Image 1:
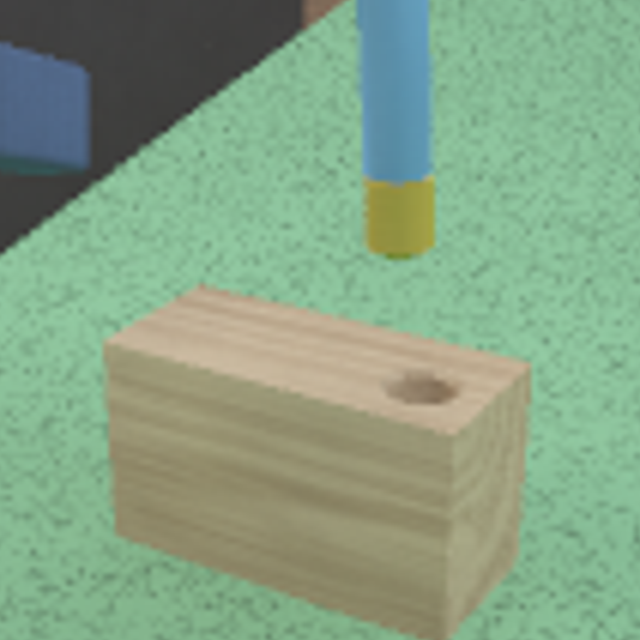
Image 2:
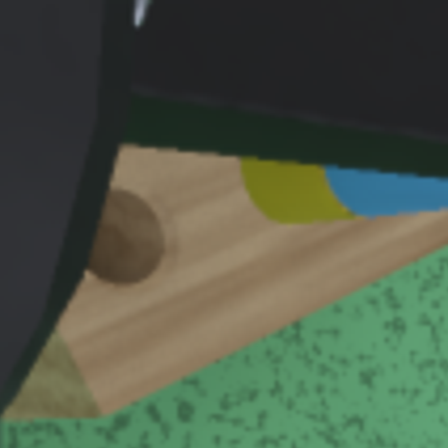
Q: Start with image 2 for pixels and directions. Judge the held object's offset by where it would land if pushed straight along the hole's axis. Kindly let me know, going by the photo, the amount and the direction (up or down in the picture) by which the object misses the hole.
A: Up, 5.0 mm
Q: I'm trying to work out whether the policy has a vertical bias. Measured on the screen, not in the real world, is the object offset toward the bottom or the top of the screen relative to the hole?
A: Top
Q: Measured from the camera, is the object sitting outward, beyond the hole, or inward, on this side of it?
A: Outward
